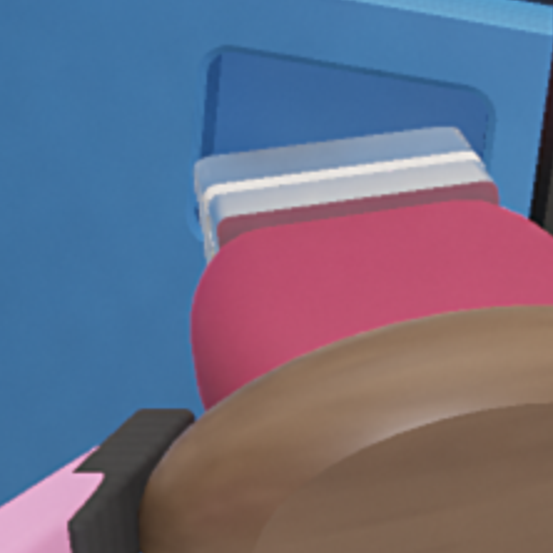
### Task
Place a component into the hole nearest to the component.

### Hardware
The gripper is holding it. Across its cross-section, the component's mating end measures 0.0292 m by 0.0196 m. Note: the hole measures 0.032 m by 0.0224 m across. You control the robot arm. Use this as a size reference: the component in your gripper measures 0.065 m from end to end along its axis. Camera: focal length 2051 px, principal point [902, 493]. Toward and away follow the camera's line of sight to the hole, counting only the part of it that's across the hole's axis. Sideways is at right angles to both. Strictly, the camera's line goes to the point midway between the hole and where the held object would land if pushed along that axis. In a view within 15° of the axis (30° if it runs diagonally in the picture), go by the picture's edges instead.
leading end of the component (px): [336, 218]
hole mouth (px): [341, 167]
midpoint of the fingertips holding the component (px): [480, 445]
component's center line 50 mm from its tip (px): [448, 438]
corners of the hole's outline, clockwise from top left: [207, 49], [490, 97], [466, 276], [192, 236]
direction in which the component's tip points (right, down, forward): [-0.42, -0.52, 0.75]
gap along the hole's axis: 14.0 mm
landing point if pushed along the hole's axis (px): [346, 184]
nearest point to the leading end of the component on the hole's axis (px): [330, 199]

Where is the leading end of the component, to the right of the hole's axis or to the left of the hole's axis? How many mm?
right, 1.2 mm

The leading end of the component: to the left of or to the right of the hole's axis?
right

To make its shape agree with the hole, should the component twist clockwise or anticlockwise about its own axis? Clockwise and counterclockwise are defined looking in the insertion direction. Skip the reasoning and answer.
clockwise

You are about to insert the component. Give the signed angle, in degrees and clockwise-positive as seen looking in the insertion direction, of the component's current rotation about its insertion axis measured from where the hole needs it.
-12°

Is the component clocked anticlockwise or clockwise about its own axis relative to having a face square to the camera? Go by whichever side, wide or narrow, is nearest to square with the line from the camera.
clockwise

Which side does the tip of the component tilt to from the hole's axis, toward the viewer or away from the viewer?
toward

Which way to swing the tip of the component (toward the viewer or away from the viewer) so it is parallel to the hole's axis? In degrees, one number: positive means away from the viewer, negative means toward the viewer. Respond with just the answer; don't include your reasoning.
3

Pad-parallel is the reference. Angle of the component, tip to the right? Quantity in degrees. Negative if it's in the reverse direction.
-23

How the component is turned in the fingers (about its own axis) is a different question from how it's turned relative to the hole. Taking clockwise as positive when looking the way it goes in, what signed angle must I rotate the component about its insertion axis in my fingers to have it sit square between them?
-2°

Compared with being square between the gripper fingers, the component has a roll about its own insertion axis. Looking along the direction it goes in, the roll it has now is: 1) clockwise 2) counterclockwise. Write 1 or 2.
1

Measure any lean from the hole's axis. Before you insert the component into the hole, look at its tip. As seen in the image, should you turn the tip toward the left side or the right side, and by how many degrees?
The right side, 18 degrees

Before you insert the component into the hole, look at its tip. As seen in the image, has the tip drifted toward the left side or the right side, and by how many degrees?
The left side, 18 degrees

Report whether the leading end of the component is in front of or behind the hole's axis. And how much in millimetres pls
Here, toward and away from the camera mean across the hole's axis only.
behind, 1.8 mm
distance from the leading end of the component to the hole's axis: 2.2 mm
